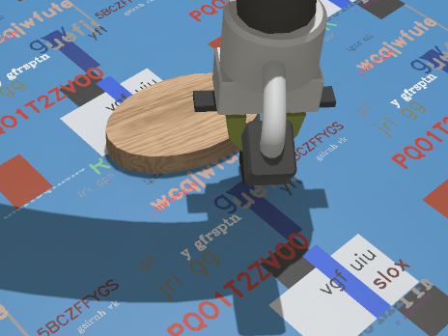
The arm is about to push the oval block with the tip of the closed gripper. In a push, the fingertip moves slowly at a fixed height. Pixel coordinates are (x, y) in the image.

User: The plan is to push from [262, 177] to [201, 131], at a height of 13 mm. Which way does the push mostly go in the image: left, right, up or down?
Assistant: left

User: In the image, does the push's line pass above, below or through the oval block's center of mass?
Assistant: Through it

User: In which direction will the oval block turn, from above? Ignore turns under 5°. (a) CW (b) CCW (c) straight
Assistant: c
